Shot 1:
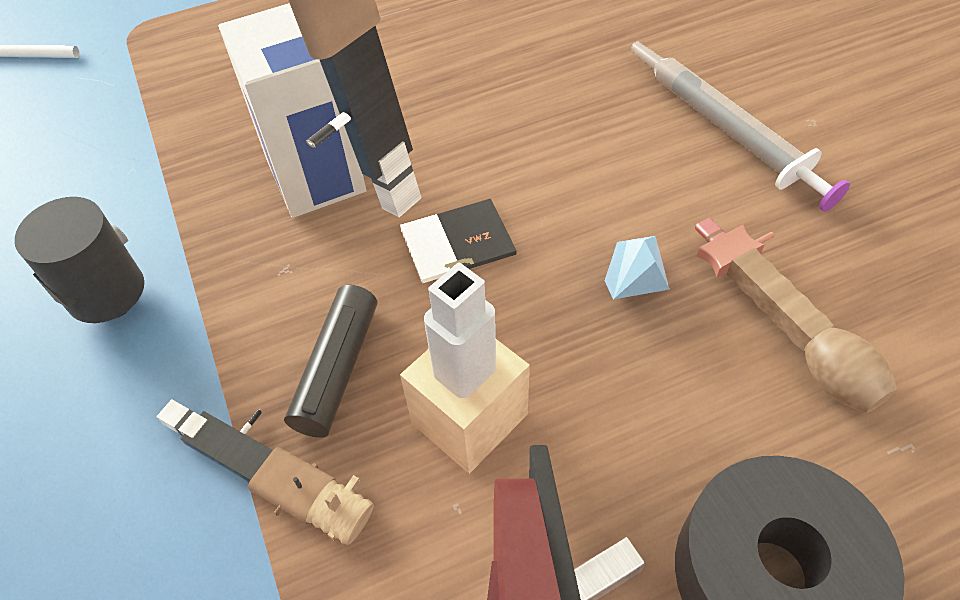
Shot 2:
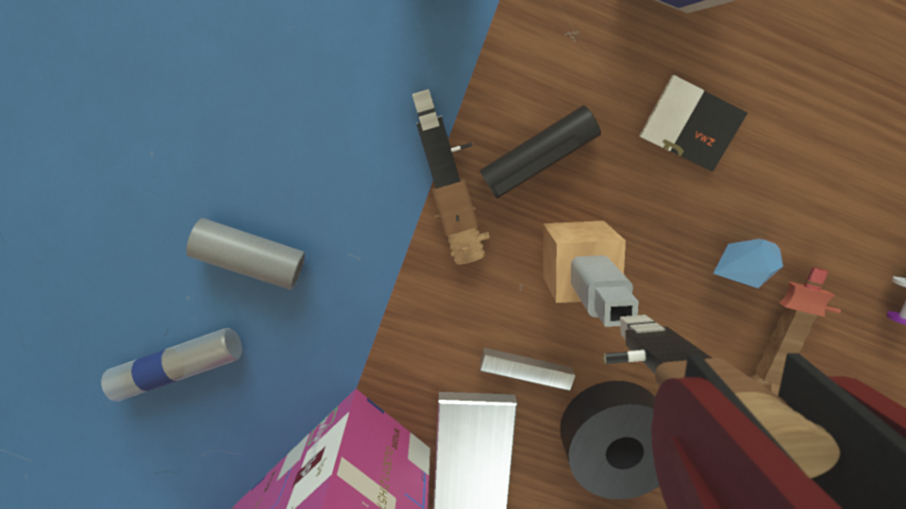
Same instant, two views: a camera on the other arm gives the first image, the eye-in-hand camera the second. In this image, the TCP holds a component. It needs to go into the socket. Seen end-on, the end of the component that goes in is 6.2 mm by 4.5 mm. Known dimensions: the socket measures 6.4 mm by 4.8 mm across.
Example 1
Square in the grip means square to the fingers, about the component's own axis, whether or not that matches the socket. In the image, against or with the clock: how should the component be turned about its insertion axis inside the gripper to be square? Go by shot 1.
with the clock
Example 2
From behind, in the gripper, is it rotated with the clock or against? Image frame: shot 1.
against
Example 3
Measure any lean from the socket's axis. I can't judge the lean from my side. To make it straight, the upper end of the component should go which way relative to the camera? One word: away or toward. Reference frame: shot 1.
toward
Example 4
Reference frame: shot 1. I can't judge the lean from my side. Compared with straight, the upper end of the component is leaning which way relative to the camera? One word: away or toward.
away
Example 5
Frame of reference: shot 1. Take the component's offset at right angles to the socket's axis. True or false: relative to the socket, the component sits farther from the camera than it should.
True
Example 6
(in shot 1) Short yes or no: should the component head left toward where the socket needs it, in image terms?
No
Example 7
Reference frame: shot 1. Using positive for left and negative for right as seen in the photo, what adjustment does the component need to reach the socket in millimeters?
-8.6 mm
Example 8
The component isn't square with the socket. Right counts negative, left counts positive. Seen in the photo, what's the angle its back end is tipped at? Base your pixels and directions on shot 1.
7°
